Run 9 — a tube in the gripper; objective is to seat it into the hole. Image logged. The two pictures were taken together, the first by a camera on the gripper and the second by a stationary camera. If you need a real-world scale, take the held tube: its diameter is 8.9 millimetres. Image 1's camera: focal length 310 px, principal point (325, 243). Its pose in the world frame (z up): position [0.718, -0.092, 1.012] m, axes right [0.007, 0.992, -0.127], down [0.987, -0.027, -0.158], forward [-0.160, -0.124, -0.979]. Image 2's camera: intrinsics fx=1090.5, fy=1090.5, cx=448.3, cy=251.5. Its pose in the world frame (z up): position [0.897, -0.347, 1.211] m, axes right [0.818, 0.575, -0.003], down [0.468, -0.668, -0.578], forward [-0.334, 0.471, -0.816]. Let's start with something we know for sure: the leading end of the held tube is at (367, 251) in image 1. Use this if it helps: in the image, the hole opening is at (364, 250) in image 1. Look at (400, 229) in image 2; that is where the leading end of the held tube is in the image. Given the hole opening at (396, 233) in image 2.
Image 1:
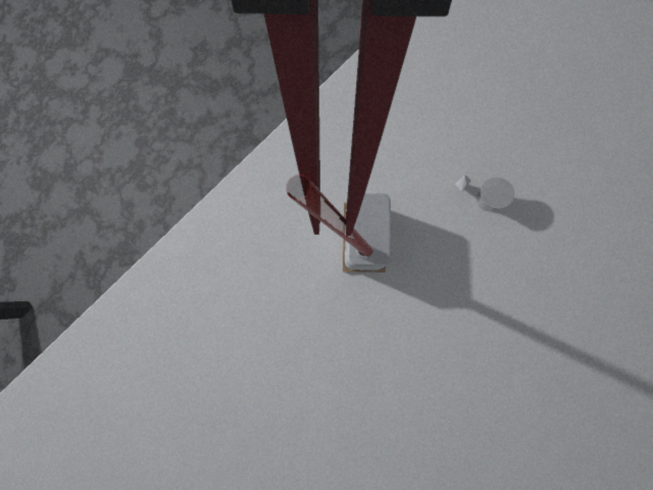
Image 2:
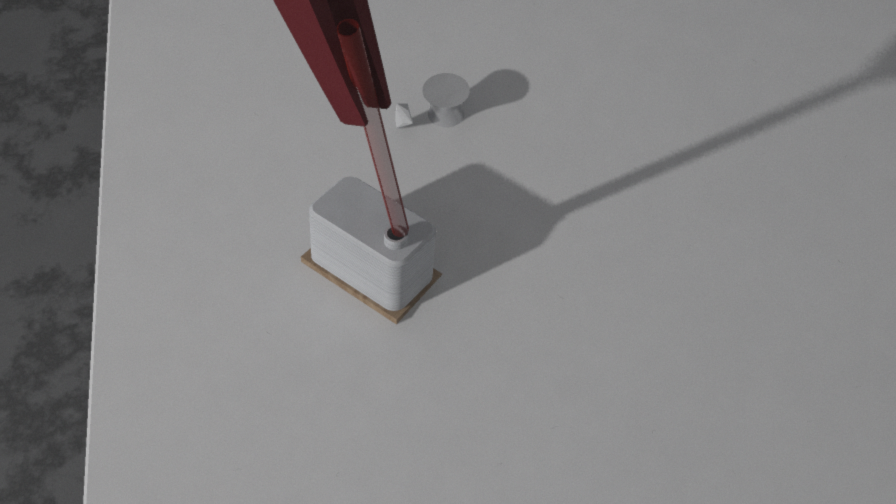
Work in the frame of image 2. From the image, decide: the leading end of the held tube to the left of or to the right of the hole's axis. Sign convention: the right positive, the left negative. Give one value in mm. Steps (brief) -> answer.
Tip at (400, 229), hole at (396, 233)
Gap along the axis ≈ 1.3 mm
Pushed straight in, it lands at (400, 231)
Its miss has a component of 4.4 px to the right
Scale that way ≈ 1.95 px/mm
Offset = 4.4 / 1.95 = 2.3 mm
=> 2.3
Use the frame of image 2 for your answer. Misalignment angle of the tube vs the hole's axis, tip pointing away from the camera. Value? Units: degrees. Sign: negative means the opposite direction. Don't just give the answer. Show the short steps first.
If it were straight, the tube would be seen about 42° from end-on
It's seen about 30° from end-on
Its rear end leans 42 - 30 = 12° nearer to the camera, so its tip points further from the camera
=> 12
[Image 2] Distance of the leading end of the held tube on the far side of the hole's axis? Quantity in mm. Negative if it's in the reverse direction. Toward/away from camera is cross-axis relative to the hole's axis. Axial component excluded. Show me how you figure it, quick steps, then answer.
Tip at (400, 229), hole at (396, 233)
Gap along the axis ≈ 1.3 mm
Pushed straight in, it lands at (400, 231)
Its miss has a component of 2.5 px further from the camera
Scale that way ≈ 1.46 px/mm
Offset = 2.5 / 1.46 = 1.7 mm
=> 1.7
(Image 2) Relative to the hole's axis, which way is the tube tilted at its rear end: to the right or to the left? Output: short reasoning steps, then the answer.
Tip at (400, 229)
50 mm back along its center line: (387, 177)
If it were straight, that would be at (403, 160)
The difference has a component of 15.9 px to the left
At about 2.1 px/mm, that's 15.9 / 2.1 = 7.6 mm
Its rear end leans asin(7.6 / 50) = 9° that way, so its tip points to the right
=> left
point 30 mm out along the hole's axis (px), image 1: (368, 244)
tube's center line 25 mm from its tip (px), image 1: (362, 246)
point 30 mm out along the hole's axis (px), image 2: (397, 193)
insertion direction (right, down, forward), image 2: [-0.06, 0.65, 0.76]
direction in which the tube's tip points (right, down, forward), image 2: [0.09, 0.47, 0.88]
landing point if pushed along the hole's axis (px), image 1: (367, 251)
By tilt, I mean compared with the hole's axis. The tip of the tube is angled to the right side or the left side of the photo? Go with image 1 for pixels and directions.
It is angled to the right side.
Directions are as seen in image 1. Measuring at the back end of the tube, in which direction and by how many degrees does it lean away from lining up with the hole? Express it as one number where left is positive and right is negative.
+15°
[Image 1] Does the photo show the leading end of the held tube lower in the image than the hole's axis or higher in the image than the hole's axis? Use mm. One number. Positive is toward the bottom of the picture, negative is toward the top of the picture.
0.8
